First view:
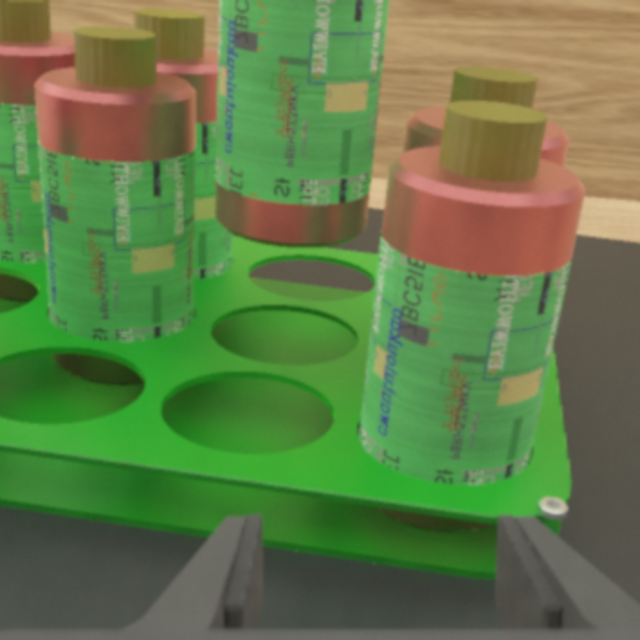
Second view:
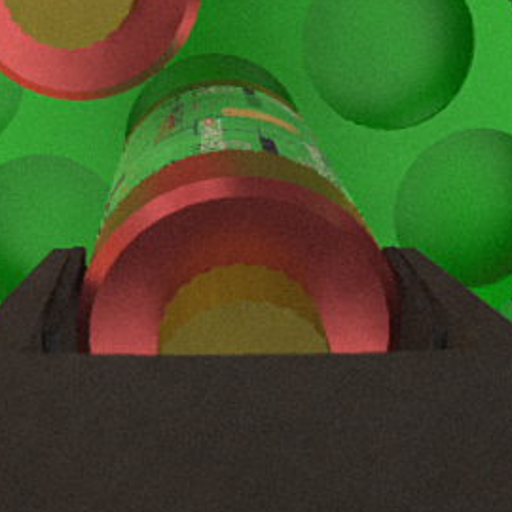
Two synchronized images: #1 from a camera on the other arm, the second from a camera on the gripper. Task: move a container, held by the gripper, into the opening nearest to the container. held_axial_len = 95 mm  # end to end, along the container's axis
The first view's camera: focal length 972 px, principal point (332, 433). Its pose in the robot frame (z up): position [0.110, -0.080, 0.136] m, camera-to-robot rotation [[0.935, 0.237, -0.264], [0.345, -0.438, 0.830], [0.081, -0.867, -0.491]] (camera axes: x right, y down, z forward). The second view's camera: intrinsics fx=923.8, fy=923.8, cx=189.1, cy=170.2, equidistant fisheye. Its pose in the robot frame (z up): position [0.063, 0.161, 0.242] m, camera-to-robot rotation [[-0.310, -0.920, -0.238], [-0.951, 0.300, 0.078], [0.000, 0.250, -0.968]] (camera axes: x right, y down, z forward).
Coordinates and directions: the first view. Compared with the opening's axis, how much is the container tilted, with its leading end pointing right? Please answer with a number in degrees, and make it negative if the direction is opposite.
0.0
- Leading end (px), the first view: (290, 225)
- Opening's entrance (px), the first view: (284, 332)
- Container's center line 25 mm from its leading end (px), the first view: (296, 135)
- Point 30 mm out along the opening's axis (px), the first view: (290, 236)
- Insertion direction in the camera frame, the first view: [-0.08, 0.87, 0.49]
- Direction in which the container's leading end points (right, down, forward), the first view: [-0.08, 0.87, 0.49]
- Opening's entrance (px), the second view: (214, 141)
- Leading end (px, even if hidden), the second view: (220, 175)
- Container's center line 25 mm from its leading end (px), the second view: (224, 209)
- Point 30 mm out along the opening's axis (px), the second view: (217, 172)
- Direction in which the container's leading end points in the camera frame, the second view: [0.00, -0.25, 0.97]
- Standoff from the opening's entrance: 33.4 mm
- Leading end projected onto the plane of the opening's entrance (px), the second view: (215, 141)
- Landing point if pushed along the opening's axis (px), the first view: (284, 333)
